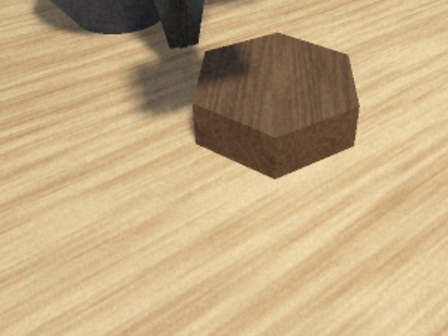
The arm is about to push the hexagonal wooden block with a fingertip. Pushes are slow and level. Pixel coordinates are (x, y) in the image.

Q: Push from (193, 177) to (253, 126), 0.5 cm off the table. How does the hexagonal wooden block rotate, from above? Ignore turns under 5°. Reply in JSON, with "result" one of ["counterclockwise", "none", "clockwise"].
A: {"result": "none"}
